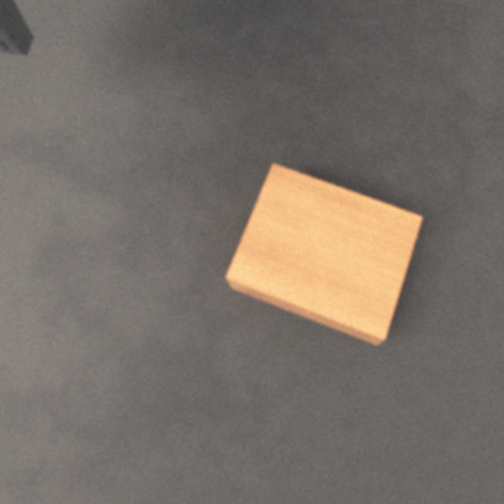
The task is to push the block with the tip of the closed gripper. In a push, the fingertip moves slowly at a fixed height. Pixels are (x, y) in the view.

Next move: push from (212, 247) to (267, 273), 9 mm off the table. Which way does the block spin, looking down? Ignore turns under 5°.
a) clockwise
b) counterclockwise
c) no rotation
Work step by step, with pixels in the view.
In the view, it goes mostly right.
The center of mass is at (324, 253).
The push's line passes below the center of mass.
Pushing right, below the center of mass, turns it counterclockwise.
Answer: b
